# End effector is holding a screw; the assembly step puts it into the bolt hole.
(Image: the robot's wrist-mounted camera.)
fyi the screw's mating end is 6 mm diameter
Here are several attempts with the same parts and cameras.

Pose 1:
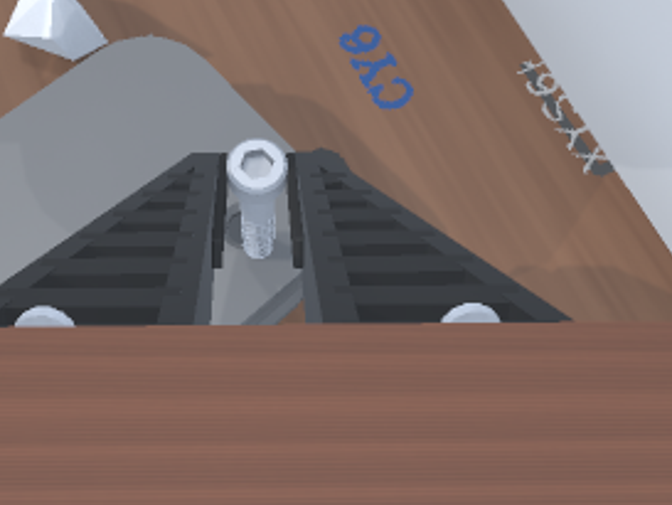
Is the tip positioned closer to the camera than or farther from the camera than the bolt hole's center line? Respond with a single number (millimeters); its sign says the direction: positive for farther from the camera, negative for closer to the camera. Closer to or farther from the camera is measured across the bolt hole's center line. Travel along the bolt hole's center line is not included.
-4
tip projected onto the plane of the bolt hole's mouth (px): (258, 245)
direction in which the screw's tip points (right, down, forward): [0.00, 0.41, 0.91]

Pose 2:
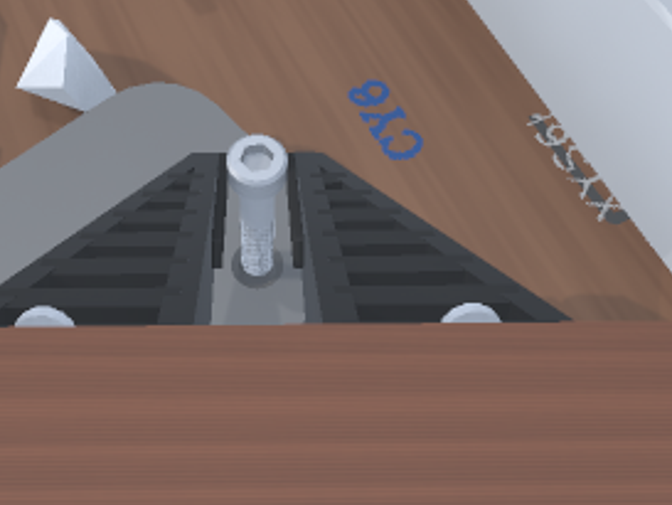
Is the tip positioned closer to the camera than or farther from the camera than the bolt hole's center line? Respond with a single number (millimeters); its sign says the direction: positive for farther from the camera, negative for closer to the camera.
0
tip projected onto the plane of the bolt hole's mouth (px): (257, 264)
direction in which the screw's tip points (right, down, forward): [-0.01, 0.52, 0.85]
